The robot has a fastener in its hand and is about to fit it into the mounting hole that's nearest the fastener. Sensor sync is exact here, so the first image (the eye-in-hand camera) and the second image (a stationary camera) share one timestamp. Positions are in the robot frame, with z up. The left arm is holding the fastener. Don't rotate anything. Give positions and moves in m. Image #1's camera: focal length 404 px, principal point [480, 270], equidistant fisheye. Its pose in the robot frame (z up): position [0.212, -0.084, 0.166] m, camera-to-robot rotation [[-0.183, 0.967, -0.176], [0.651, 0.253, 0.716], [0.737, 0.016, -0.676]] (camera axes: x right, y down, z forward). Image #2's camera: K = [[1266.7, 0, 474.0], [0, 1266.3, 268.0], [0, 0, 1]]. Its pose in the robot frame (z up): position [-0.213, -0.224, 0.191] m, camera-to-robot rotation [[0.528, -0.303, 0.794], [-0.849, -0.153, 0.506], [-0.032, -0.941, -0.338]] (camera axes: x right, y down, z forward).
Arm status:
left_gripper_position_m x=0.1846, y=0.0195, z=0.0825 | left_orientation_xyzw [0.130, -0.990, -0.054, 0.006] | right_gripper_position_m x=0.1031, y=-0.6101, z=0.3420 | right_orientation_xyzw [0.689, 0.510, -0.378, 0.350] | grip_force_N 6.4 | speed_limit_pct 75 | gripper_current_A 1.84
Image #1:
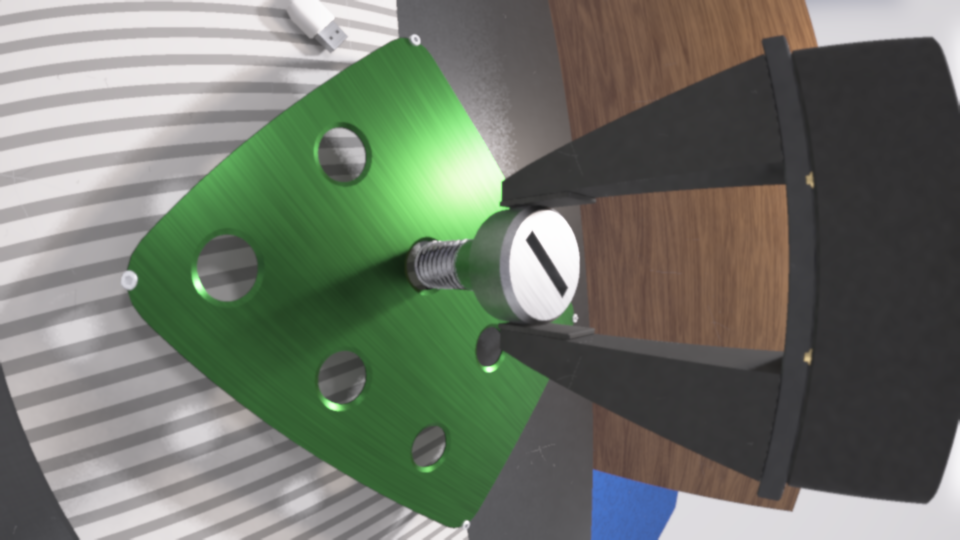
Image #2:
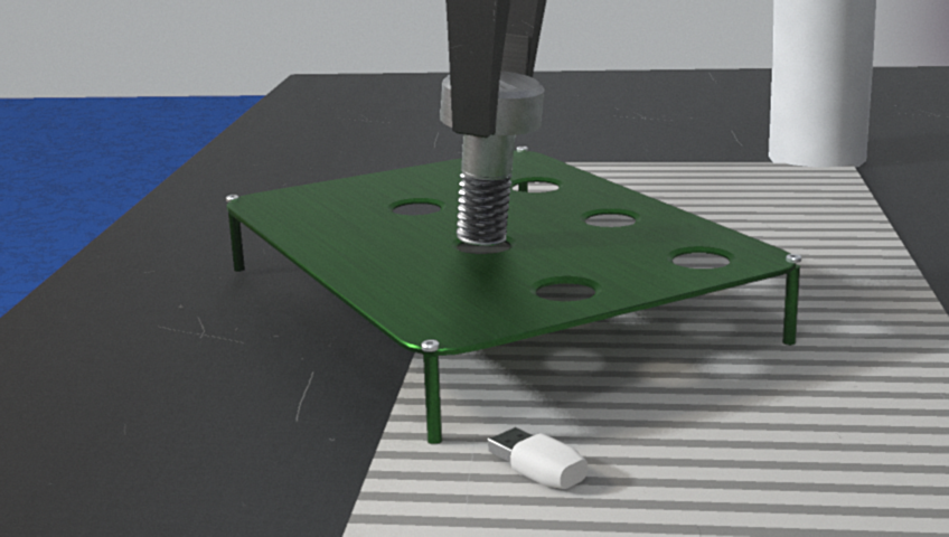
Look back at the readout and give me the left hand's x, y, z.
x=0.1846, y=0.0195, z=0.0825

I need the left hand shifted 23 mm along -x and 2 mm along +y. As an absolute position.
x=0.1616, y=0.0215, z=0.0825
